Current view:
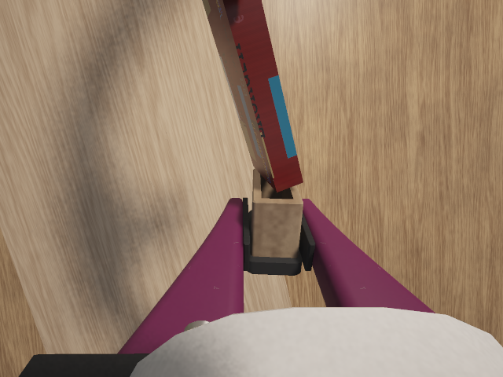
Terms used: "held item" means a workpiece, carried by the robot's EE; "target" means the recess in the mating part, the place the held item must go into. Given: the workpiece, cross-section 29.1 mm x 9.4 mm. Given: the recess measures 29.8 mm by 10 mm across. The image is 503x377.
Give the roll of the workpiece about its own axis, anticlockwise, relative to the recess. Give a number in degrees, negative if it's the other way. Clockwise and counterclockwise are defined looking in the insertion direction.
+15
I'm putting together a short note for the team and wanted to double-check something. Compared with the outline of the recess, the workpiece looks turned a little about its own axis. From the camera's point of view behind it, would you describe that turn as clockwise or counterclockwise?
Counterclockwise
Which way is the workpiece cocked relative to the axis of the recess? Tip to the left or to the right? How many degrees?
17° right
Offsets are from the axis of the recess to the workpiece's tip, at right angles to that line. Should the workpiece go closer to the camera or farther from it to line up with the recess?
Closer
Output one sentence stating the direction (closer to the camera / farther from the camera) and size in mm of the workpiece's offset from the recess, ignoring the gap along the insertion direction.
The workpiece is 3.6 mm farther from the camera.
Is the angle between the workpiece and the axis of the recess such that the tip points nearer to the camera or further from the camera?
Further
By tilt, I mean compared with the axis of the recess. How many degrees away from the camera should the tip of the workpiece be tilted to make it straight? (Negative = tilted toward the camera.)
-7°
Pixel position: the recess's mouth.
(274, 182)
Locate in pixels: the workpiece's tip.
(275, 173)
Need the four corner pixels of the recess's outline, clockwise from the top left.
(259, 170), (284, 170), (293, 199), (261, 198)
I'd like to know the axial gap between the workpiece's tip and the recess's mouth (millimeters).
2.2
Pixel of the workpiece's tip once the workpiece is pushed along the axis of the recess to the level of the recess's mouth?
(274, 179)
